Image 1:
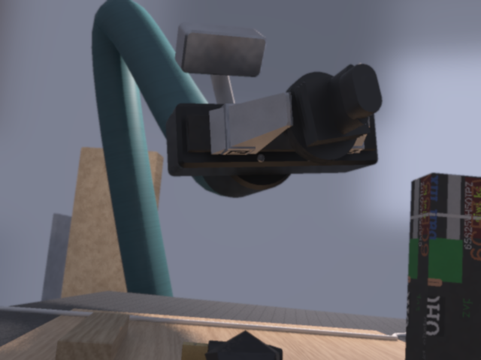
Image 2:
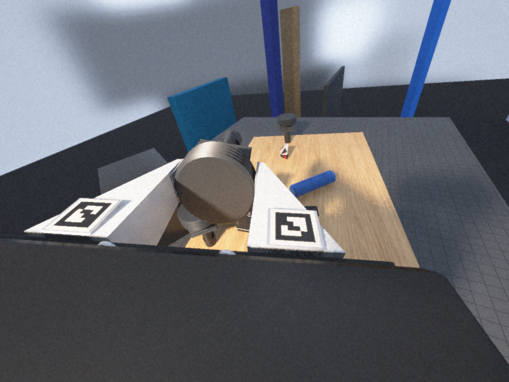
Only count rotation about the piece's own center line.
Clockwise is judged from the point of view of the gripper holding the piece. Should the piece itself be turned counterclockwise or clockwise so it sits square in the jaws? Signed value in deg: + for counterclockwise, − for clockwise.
+8.3
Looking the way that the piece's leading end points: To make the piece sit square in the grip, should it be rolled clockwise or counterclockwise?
counterclockwise
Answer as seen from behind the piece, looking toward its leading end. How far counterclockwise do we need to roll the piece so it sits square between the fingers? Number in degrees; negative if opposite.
+8.3
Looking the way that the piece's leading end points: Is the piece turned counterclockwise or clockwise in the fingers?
clockwise
